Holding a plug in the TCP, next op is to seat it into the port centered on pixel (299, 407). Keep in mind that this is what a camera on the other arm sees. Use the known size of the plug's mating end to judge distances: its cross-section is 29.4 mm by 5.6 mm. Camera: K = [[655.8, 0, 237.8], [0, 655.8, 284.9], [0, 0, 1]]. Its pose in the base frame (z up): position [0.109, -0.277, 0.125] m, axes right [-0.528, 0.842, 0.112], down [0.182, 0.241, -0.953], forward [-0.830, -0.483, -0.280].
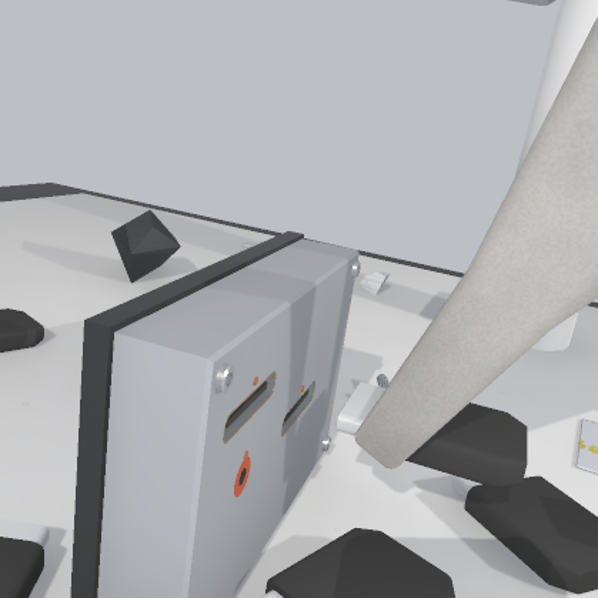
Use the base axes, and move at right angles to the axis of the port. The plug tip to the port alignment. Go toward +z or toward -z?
+z
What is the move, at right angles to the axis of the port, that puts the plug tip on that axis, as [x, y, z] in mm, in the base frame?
[17.1, 2.6, 3.2]
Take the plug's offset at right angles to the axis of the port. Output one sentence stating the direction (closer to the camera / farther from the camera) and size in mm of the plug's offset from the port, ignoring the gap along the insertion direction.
The plug is 17.0 mm farther from the camera.
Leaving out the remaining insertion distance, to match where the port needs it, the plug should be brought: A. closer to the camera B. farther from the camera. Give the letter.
A
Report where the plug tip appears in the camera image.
(348, 404)
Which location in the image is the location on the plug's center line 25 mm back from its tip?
(430, 427)
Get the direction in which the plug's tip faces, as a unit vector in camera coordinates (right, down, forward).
[-0.91, -0.21, 0.35]
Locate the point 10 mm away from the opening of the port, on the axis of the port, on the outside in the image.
(332, 416)
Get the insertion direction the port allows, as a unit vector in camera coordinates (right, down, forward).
[-0.91, -0.21, 0.35]
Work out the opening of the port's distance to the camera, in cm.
19.3 cm
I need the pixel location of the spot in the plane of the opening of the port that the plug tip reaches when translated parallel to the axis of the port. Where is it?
(315, 395)
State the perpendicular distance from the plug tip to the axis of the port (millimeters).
17.6 mm
